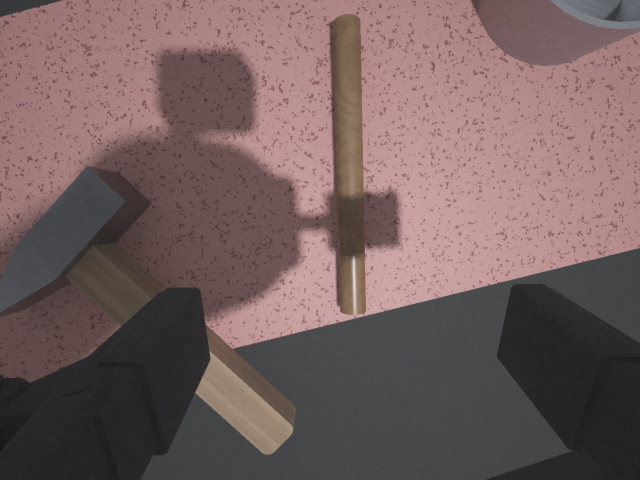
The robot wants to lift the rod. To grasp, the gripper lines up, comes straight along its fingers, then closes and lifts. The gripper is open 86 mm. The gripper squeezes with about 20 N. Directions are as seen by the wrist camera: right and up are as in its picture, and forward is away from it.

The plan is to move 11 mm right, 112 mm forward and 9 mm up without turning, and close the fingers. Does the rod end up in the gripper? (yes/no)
no

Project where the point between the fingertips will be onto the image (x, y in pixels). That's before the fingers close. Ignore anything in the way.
[352, 264]

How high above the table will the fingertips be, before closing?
20 mm
